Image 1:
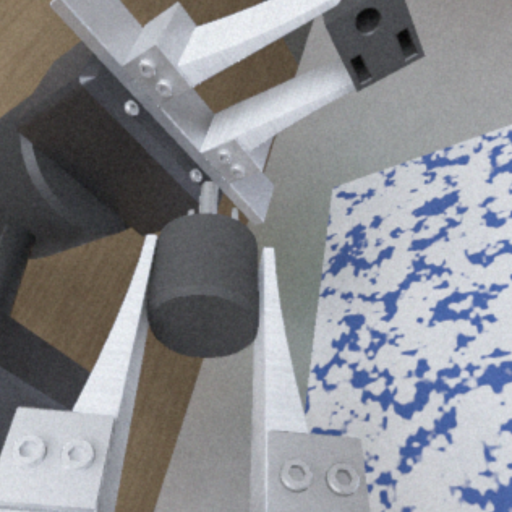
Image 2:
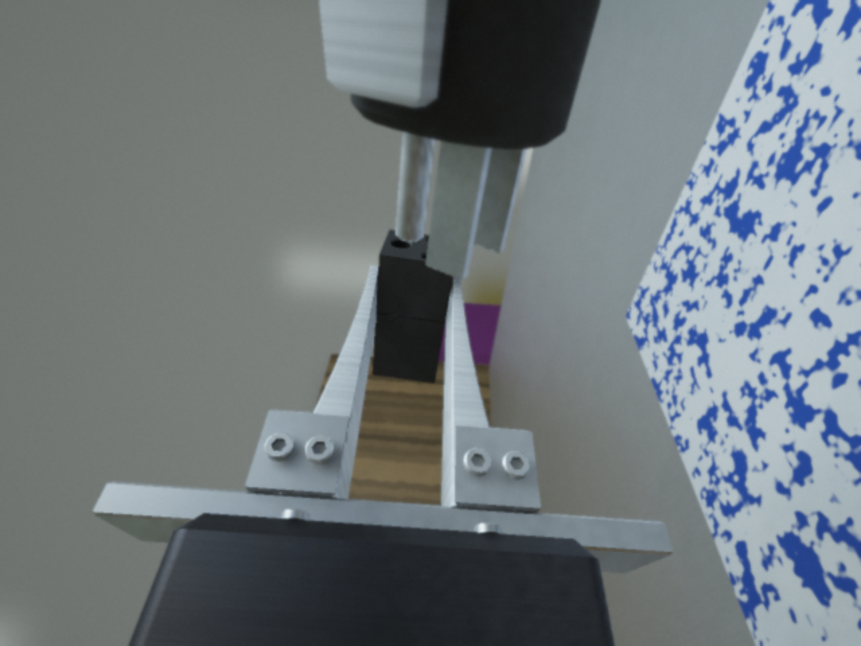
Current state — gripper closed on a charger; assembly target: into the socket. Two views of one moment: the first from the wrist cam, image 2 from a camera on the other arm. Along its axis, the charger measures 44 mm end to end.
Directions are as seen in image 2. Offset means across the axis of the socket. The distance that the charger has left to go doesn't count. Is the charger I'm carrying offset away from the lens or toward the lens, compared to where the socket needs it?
It's offset toward the lens.

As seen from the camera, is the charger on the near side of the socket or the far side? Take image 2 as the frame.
near

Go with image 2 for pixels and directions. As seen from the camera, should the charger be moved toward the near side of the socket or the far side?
far

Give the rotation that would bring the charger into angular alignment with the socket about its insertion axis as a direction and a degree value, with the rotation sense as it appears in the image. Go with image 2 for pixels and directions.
anticlockwise 28 deg

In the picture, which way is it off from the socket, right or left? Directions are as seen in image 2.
right

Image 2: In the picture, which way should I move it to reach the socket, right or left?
left

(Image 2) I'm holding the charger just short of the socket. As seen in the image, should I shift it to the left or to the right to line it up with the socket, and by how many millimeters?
To the left, 4 mm
